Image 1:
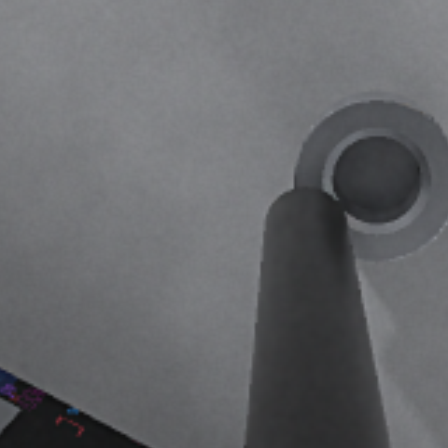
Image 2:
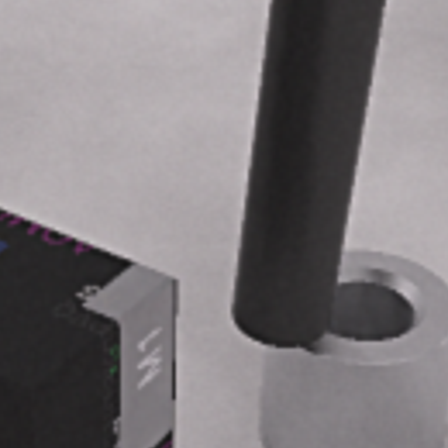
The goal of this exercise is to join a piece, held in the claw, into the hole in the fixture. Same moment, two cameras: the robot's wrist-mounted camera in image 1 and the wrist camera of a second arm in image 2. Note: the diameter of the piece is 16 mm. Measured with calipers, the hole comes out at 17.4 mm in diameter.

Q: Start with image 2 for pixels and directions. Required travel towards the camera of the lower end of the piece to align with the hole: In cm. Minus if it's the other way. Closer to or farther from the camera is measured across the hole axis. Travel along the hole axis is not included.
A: -0.9
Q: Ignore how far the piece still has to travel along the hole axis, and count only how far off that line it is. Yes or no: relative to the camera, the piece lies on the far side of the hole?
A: No
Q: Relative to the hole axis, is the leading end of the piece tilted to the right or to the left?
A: Left
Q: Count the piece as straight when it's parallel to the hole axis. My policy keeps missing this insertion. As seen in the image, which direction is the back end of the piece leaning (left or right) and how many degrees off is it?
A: Right, 4.0 degrees
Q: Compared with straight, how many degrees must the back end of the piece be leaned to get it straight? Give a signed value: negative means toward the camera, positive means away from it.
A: +4.7°
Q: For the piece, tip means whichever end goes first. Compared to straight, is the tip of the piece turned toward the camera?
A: No
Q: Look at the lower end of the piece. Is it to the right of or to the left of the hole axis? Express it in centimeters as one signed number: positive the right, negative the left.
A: -1.3
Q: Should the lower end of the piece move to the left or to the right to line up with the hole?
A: Right
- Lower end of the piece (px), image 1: (306, 227)
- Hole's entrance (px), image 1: (376, 181)
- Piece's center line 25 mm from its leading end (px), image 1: (308, 265)
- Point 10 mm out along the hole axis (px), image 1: (377, 188)
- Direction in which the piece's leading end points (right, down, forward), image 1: [-0.07, -0.27, 0.96]
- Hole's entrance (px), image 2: (363, 302)
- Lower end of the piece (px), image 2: (281, 314)
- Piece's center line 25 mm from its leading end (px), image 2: (299, 188)
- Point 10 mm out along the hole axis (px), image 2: (368, 252)
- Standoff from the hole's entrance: 0.3 cm
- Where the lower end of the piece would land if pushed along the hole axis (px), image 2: (280, 329)
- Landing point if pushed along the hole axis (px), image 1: (307, 224)
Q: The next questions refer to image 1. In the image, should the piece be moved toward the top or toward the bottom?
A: Top
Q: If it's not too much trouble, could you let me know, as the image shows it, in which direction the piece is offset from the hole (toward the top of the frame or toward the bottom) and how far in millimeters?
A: Toward the bottom of the frame, 8 mm
